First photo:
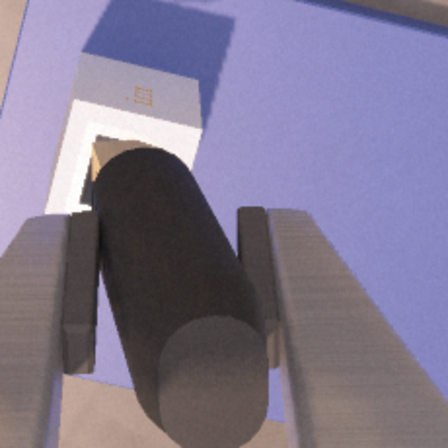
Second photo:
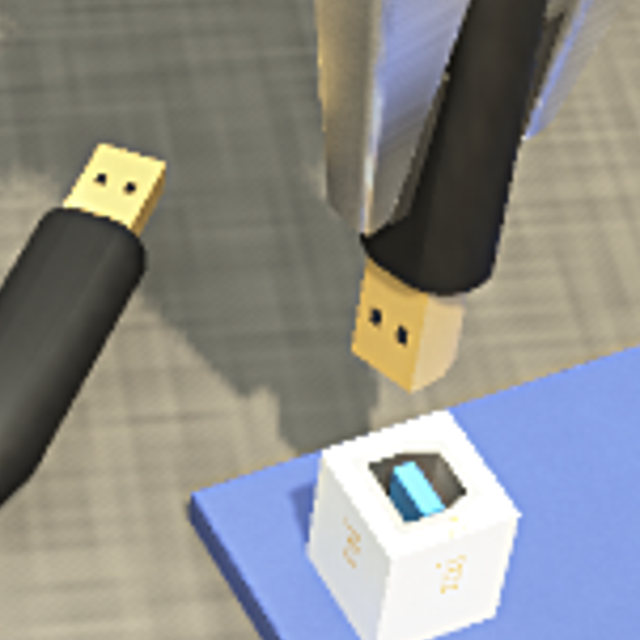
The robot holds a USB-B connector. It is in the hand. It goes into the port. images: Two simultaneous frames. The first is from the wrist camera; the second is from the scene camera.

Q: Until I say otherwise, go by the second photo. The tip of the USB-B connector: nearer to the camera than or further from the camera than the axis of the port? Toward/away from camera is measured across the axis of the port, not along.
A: Further

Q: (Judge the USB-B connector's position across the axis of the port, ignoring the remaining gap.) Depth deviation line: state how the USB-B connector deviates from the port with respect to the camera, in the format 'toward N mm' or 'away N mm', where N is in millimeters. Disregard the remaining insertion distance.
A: away 4 mm

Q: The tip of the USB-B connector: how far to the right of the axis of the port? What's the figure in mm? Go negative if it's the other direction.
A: -3

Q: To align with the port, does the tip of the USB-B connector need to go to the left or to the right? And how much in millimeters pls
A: Right, 3 mm

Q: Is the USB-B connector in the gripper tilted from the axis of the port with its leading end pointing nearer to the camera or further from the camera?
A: Nearer

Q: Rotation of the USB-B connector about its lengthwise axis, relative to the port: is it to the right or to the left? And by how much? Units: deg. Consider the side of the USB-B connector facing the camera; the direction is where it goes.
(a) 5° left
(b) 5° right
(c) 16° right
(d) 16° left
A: c

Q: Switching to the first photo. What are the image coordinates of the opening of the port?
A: (121, 176)

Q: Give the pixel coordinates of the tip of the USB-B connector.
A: (129, 177)

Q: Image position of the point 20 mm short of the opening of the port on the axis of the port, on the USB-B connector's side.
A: (118, 256)

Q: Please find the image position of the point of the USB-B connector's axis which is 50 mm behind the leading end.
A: (211, 378)

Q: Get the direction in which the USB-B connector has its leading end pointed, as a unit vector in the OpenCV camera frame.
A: [-0.16, -0.18, 0.97]

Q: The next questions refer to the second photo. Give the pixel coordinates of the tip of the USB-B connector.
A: (407, 360)

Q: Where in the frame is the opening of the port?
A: (419, 482)

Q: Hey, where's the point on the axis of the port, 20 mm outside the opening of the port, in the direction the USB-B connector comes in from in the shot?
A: (447, 342)

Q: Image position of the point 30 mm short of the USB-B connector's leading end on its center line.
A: (456, 91)

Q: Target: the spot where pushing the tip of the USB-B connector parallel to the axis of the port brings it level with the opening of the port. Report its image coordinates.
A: (391, 446)

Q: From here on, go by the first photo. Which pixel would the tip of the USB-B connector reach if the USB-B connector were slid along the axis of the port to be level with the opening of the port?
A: (130, 132)

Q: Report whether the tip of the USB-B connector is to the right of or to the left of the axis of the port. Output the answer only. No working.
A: Right

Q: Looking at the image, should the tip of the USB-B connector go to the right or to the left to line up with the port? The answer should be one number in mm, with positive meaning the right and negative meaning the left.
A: -1
